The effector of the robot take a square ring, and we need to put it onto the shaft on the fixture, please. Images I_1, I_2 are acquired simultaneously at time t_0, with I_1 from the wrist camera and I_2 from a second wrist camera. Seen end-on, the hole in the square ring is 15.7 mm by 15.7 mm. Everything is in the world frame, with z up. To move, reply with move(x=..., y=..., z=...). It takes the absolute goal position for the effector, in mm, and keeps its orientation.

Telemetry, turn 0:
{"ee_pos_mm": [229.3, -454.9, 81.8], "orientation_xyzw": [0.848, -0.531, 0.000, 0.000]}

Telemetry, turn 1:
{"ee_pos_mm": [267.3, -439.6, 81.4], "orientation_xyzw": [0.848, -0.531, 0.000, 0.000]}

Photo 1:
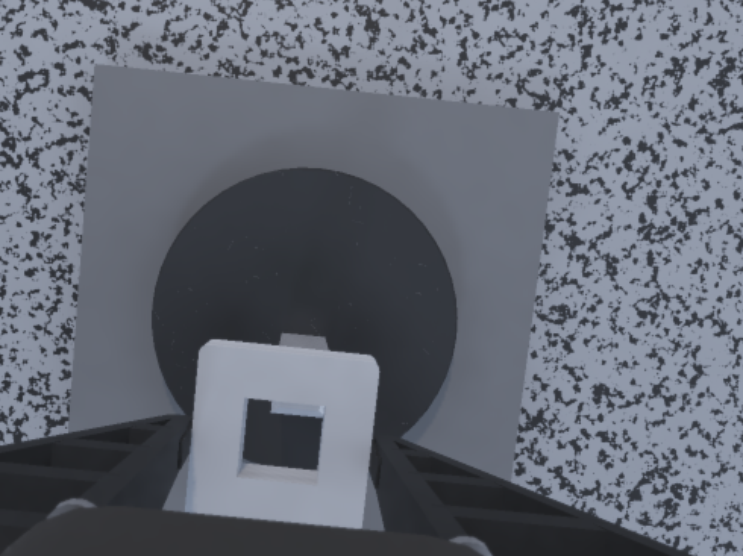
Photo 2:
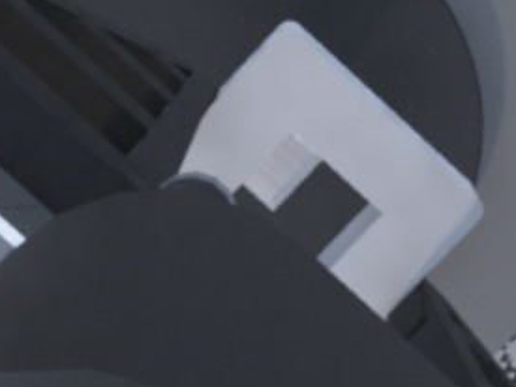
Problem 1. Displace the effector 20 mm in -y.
move(x=267.3, y=-459.6, z=81.4)
